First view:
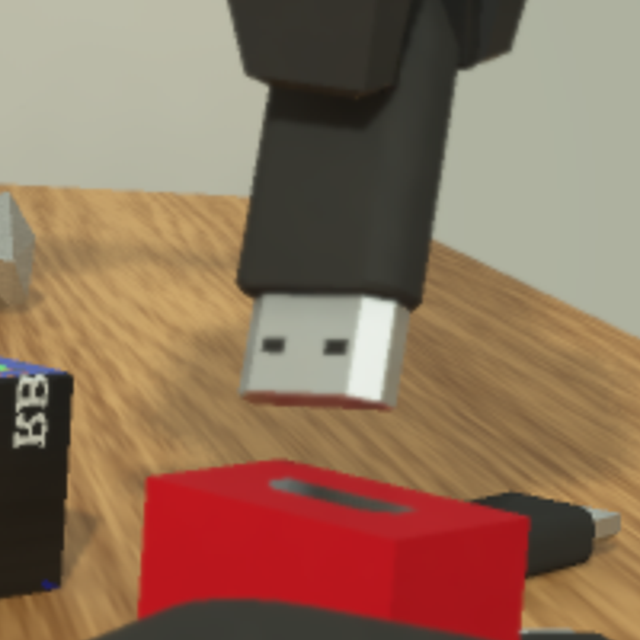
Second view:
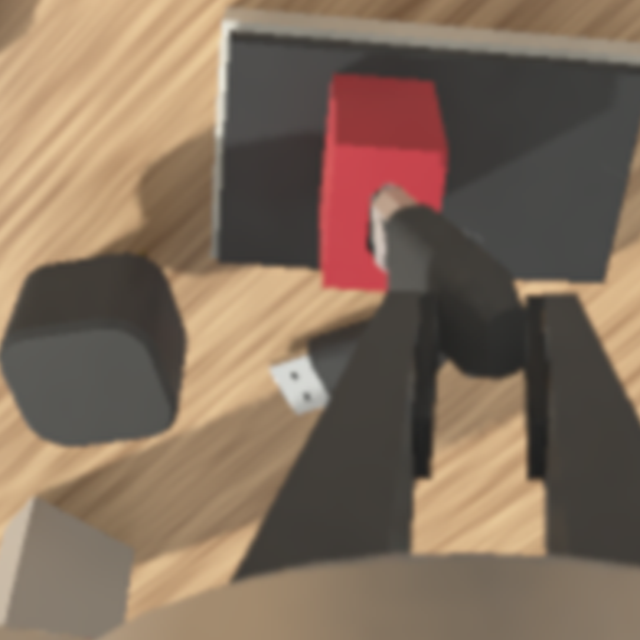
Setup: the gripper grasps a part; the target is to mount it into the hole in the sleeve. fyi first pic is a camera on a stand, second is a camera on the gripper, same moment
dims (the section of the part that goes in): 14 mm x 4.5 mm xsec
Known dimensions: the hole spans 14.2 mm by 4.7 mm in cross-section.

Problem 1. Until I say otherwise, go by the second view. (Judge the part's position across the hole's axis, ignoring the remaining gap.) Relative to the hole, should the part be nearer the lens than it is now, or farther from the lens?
Farther

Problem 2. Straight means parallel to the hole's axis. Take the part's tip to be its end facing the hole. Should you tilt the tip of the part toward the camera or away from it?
toward

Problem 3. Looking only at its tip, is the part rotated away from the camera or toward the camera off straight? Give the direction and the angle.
Away from the camera, 6°

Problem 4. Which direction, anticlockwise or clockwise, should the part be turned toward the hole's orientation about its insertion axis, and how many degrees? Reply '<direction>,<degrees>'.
clockwise,8

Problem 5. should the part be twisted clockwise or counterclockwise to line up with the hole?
clockwise

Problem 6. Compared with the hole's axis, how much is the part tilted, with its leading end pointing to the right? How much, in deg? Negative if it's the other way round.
-21
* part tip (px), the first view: (309,401)
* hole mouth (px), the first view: (334,496)
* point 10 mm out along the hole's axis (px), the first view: (343,379)
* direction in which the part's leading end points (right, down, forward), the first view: [-0.19, 0.95, -0.24]
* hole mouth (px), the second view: (382,223)
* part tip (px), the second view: (386,230)
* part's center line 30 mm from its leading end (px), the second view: (477,316)
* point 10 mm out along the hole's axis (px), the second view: (386,257)
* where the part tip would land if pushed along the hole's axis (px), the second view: (384,205)
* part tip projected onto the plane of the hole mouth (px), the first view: (303,489)

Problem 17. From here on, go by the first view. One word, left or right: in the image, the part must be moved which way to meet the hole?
right

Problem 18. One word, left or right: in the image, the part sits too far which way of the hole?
left

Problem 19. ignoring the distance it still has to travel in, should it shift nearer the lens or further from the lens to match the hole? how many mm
nearer the lens, 2 mm

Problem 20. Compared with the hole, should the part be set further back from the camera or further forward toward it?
Further forward
